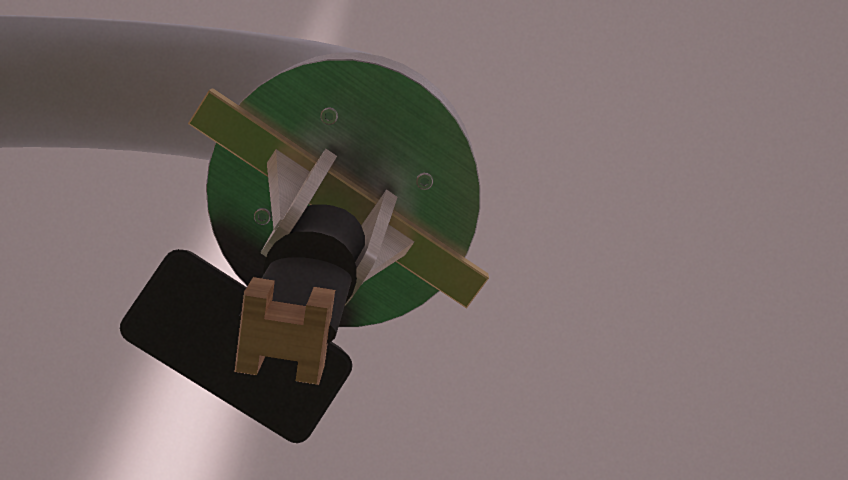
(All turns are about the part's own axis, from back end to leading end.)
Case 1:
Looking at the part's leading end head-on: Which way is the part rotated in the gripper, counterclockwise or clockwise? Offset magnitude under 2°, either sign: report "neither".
counterclockwise

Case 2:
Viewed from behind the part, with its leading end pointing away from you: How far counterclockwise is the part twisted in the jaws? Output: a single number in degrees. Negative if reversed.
-25.4
